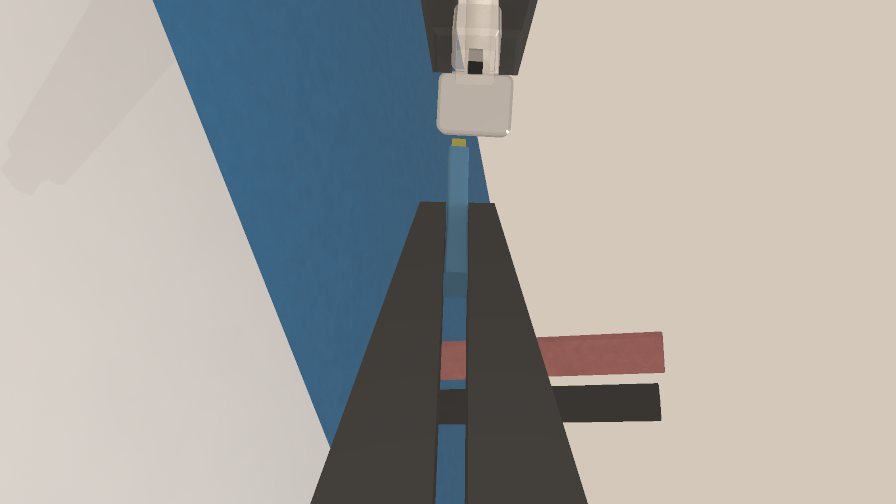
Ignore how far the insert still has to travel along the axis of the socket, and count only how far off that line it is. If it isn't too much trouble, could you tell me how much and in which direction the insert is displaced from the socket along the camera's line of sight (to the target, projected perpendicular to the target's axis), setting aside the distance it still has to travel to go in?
7.7 mm away from the camera

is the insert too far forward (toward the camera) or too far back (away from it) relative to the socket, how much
too far back, 7.7 mm

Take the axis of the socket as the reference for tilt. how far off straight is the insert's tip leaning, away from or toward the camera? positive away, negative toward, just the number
+5°

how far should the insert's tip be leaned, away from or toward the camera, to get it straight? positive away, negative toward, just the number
-5°

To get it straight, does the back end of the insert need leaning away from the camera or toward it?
Away from the camera

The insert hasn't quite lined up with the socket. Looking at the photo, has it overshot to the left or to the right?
It has overshot to the left.
